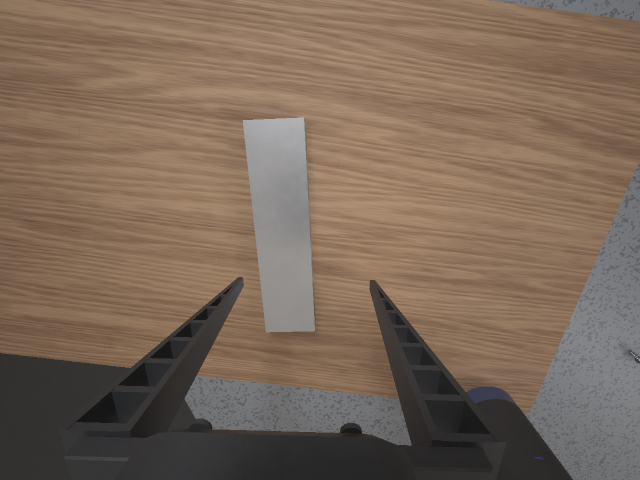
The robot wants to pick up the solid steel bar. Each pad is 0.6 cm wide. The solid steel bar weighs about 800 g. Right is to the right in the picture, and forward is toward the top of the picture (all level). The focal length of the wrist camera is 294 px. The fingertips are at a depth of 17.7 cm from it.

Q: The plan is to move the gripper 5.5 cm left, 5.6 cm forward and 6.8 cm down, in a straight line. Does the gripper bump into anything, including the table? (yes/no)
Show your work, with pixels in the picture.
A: Path of the gripper's tip: [306, 283] to [240, 177]
Height above the table: 6.9 cm to 0.1 cm
After 8.5 cm, a finger hits the solid steel bar at [305, 198].
Answer: yes

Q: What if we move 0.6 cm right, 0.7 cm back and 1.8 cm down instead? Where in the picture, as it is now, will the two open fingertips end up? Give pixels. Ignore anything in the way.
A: [261, 279] and [374, 281]

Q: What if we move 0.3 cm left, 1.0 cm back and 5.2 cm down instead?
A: [258, 264] and [355, 266]

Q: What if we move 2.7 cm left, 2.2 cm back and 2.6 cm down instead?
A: [217, 293] and [324, 295]

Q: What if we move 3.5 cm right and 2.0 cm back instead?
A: [301, 311] and [424, 314]

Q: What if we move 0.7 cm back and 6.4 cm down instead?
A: [264, 255] and [358, 257]

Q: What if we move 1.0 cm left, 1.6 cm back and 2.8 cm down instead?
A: [241, 285] and [348, 288]

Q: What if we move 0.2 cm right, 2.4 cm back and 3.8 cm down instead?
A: [261, 288] and [362, 290]

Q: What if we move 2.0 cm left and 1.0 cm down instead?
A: [216, 274] and [335, 277]
